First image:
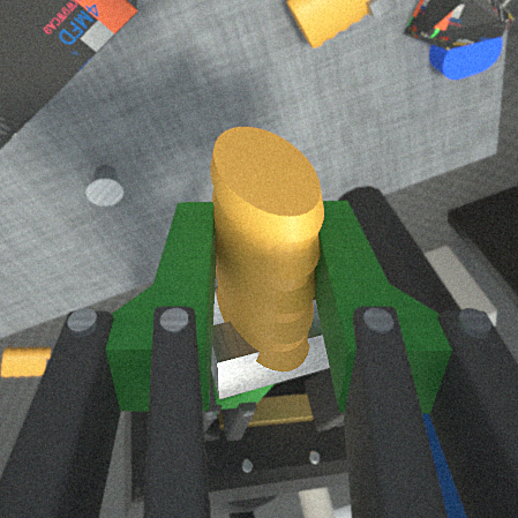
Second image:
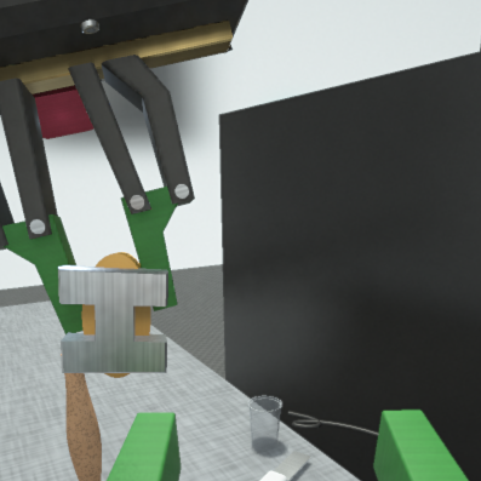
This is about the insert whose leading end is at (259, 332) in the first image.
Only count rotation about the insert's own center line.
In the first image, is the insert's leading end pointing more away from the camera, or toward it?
away

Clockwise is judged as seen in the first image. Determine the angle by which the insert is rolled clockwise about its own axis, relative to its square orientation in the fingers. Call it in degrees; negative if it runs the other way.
-17
